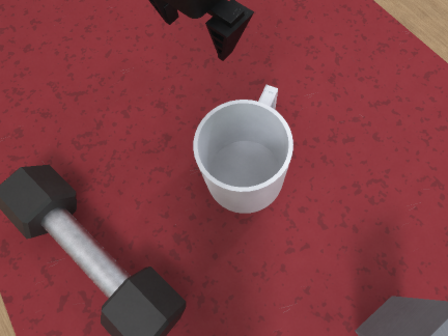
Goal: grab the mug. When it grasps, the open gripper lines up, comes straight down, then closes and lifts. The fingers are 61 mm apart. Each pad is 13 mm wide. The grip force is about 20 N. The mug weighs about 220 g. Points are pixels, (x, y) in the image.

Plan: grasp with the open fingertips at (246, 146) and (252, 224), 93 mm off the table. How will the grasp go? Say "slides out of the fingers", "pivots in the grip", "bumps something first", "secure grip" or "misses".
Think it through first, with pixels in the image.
Way in: clear.
Between the pads: nothing. They close 6 mm short of it.
Answer: misses
